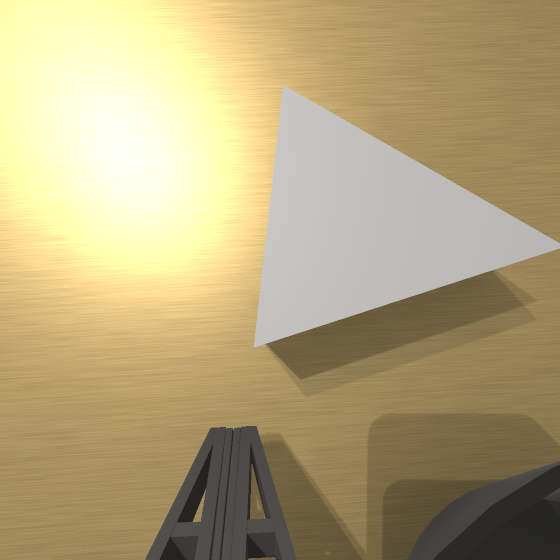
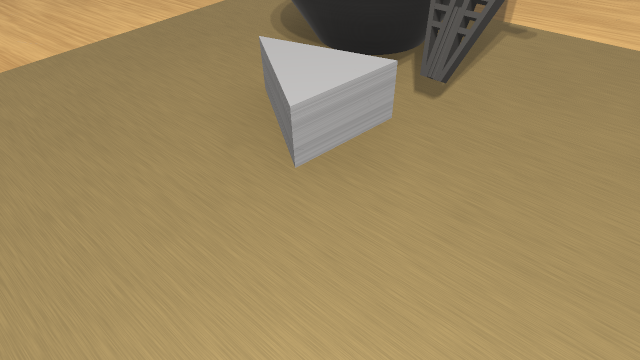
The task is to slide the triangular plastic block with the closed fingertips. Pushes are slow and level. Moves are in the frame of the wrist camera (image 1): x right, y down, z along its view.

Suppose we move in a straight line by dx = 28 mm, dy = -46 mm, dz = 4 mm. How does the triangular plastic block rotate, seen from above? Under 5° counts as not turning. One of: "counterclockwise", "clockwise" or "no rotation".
clockwise
